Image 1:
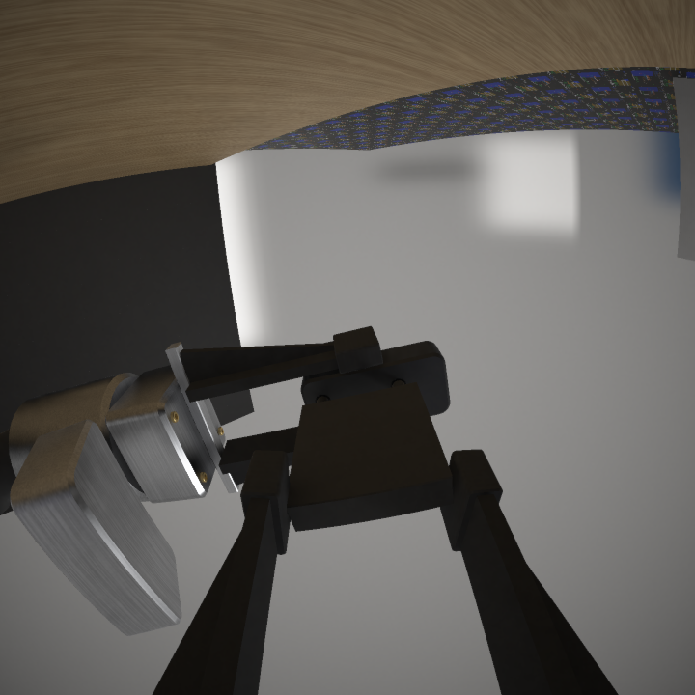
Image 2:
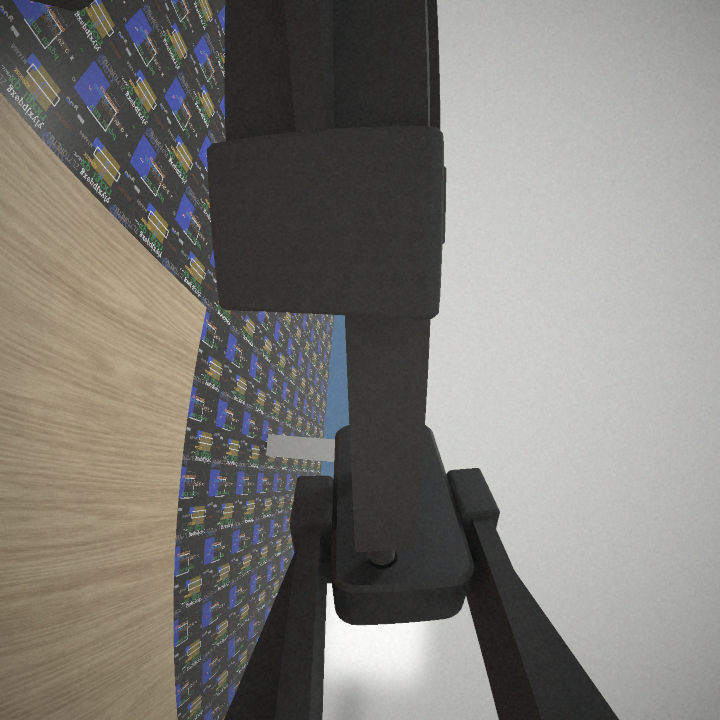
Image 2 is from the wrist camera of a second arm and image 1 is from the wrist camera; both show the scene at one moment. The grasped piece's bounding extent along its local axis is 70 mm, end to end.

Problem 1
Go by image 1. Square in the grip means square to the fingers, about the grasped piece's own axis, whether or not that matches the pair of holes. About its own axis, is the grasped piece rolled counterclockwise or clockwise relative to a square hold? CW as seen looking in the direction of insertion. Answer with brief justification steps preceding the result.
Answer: Across its tip, its midline runs from (317, 402) to (404, 384)
Square in the fingers, that would run from (315, 393) to (404, 393)
So it's rolled about 14° counterclockwise
Final answer: counterclockwise
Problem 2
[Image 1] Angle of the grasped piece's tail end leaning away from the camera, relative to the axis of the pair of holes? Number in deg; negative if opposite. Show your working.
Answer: If it were straight, the grasped piece would be seen about 28° from end-on
It's seen about 28° from end-on
Its tail end leans 28 - 28 = 0°
Final answer: 0
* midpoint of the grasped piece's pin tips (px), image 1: (360, 393)
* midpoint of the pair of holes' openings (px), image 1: (360, 393)
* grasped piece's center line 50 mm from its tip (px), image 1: (367, 465)
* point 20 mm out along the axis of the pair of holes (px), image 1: (362, 417)
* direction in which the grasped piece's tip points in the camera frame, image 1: [-0.01, -0.34, 0.94]
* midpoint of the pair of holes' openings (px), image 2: (377, 505)
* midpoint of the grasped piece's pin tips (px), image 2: (377, 504)
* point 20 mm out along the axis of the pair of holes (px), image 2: (377, 441)
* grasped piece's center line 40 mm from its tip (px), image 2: (376, 357)
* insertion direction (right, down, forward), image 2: [0.02, 0.92, 0.39]
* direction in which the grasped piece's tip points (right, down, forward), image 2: [0.03, 0.92, 0.39]
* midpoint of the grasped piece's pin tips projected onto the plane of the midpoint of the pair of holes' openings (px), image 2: (377, 505)
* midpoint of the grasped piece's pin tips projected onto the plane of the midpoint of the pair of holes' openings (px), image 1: (360, 393)
